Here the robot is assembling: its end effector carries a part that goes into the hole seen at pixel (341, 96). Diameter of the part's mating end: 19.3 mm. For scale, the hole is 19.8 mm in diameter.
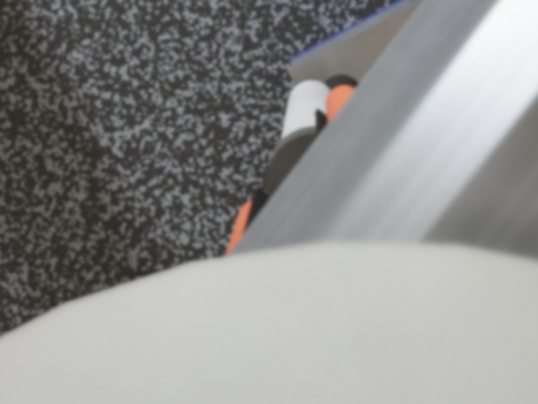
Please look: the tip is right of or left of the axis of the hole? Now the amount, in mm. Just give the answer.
Left, 13.6 mm
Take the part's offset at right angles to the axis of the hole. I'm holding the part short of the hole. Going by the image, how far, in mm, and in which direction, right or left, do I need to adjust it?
13.6 mm, right
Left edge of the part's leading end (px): (290, 103)
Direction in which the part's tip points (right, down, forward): [-0.05, -0.10, 0.99]
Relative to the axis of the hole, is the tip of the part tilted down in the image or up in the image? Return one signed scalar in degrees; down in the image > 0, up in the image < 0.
0
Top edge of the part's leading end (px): (311, 82)
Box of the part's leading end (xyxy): [291, 82, 332, 123]
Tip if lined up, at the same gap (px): (343, 103)
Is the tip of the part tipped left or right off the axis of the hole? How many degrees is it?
0 deg
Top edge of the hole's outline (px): (341, 74)
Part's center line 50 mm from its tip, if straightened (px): (312, 125)
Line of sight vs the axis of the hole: 9 deg
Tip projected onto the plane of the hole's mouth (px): (311, 96)
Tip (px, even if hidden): (311, 103)
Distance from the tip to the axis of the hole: 13.6 mm
